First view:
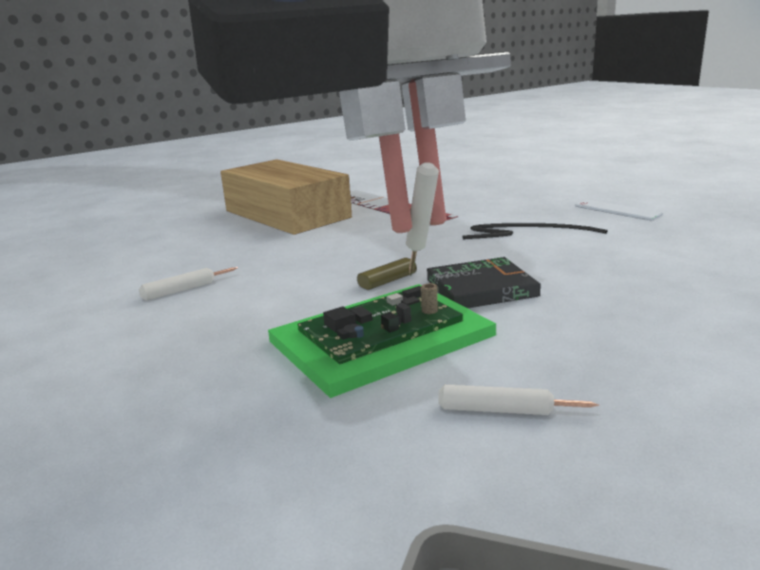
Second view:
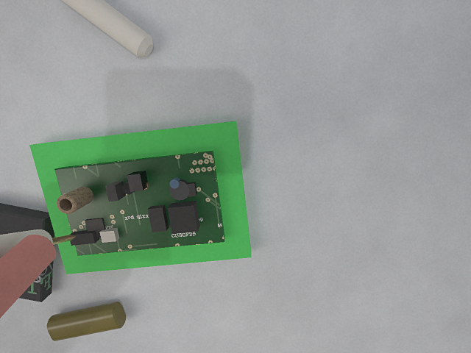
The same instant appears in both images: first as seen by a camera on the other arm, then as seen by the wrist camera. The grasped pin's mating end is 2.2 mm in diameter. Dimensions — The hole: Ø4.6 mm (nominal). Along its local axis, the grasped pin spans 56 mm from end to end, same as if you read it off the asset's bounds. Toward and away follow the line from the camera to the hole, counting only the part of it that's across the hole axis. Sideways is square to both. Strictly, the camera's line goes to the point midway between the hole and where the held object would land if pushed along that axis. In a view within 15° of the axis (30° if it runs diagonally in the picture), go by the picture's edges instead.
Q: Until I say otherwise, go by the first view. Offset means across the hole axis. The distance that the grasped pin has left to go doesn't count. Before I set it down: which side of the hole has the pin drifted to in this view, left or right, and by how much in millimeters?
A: Left, 8.2 millimeters
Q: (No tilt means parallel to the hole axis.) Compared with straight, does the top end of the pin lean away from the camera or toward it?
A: toward
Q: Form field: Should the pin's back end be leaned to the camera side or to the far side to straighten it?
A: The back end should be leaned 15° to the far side.
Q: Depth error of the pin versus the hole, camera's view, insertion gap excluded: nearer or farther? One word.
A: farther
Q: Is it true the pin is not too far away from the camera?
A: No
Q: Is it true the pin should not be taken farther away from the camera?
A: Yes
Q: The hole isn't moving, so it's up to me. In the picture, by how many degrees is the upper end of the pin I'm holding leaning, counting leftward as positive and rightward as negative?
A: -9°
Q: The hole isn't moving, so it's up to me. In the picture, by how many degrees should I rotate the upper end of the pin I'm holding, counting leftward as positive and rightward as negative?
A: 9°
